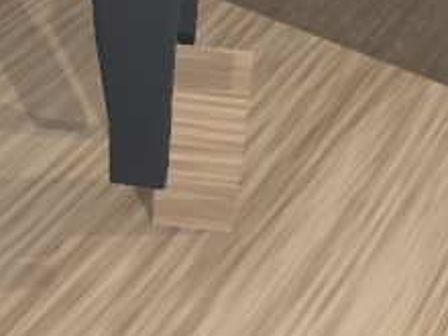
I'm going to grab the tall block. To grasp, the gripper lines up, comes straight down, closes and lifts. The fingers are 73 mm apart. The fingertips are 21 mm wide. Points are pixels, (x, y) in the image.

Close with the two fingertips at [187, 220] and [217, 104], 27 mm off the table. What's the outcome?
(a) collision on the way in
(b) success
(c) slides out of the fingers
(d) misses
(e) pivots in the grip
b
